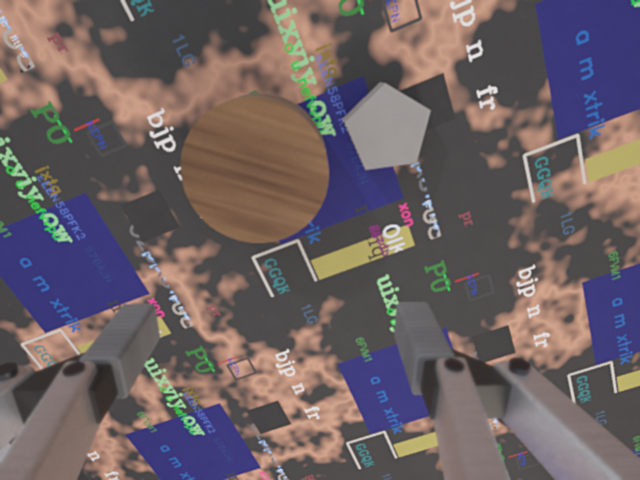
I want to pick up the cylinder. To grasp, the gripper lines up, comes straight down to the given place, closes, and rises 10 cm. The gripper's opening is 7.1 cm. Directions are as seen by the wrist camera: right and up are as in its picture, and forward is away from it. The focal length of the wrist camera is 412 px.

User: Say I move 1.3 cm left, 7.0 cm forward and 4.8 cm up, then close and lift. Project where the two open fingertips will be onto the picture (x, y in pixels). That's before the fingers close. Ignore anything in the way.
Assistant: [188, 189] and [339, 189]

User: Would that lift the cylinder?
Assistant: Yes.
